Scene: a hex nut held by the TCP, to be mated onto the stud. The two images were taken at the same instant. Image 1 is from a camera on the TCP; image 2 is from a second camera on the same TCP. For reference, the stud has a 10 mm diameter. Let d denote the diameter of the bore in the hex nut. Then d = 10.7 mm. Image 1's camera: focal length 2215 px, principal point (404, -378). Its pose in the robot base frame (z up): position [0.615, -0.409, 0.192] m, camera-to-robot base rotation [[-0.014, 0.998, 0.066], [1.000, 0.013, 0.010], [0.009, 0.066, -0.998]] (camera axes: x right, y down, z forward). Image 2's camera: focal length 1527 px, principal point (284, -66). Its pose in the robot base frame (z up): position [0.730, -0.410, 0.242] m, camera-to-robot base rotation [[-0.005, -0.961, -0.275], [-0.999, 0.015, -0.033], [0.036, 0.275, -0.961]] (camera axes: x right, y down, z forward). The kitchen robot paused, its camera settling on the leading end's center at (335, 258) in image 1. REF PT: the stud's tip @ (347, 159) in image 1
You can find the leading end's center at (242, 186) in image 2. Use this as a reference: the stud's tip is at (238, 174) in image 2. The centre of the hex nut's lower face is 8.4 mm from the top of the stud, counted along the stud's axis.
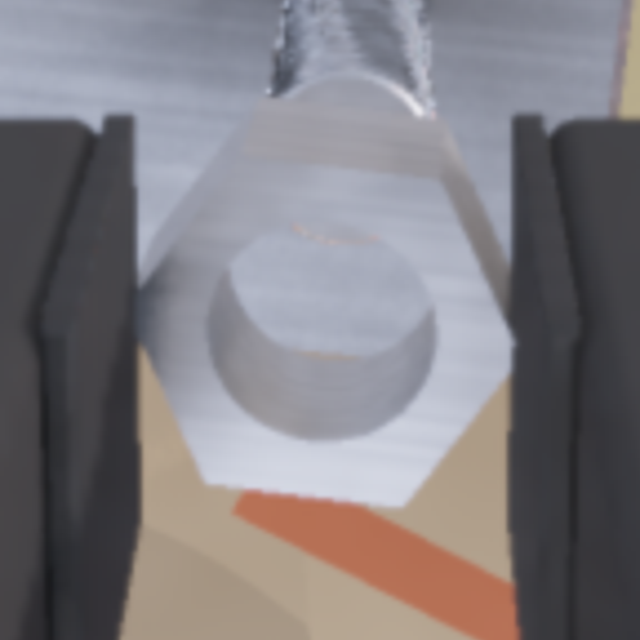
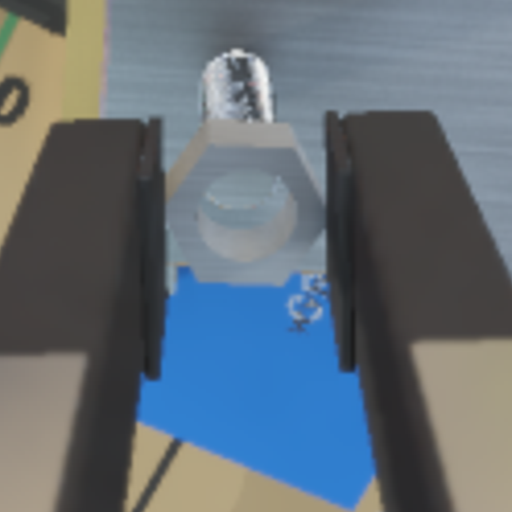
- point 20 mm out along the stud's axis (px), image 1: (339, 297)
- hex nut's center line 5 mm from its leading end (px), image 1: (327, 301)
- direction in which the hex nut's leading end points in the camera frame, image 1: [0.04, -0.12, 0.99]
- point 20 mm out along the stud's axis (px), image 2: (239, 254)
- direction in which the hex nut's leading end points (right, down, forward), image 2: [-0.09, -0.22, 0.97]
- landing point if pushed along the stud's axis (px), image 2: (241, 155)
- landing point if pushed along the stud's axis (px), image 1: (338, 203)

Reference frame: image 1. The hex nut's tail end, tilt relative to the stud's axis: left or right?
left

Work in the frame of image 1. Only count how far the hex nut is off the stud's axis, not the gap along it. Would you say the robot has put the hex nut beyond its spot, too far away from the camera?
Yes

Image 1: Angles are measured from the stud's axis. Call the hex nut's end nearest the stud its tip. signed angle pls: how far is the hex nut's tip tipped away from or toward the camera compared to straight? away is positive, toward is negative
-3.3°

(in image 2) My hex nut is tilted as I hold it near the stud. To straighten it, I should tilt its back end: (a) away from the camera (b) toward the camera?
a

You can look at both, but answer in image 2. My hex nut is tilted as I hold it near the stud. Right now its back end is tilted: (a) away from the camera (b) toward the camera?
b

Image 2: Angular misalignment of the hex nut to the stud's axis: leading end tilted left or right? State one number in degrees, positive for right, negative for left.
-2.9
